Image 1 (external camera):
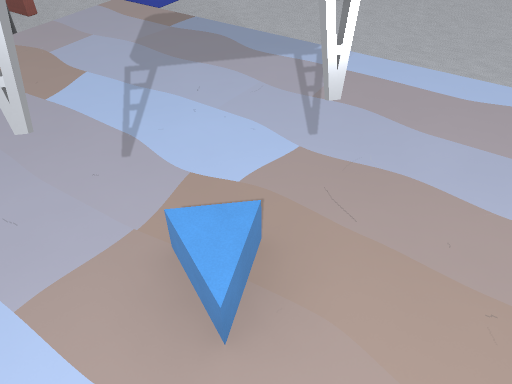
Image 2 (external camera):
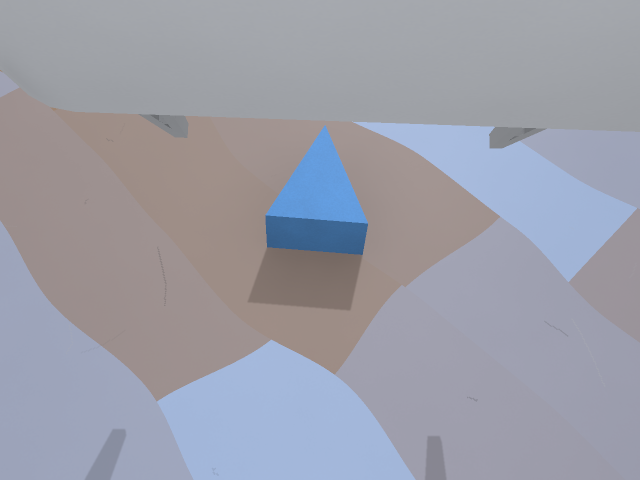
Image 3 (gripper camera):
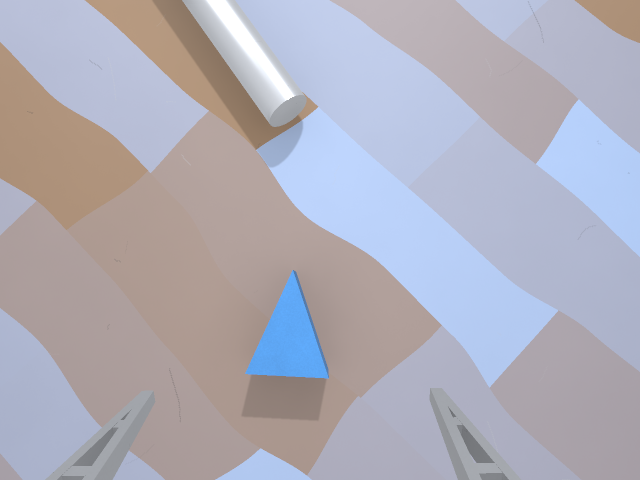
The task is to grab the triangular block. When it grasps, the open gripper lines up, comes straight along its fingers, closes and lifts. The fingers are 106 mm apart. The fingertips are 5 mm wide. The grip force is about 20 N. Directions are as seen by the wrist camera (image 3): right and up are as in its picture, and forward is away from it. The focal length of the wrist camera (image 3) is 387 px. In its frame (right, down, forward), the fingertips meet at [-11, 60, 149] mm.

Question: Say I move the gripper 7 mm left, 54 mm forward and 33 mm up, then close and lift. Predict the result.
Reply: It's held firmly, and lifts cleanly.
